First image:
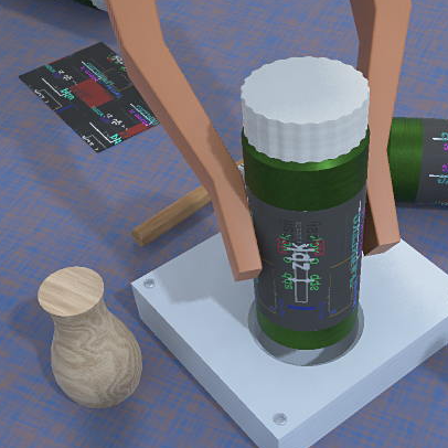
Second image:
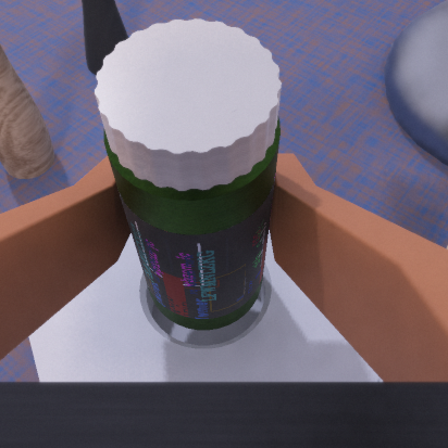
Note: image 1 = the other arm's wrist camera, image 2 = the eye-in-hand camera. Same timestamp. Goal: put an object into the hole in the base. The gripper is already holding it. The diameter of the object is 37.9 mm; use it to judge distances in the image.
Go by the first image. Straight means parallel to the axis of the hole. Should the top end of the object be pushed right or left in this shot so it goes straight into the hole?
Right.

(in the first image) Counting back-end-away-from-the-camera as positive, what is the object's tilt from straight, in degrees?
4 degrees

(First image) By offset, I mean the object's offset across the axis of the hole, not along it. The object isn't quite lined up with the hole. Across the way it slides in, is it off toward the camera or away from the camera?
toward

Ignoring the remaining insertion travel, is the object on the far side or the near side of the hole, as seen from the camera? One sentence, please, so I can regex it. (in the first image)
It is on the near side.
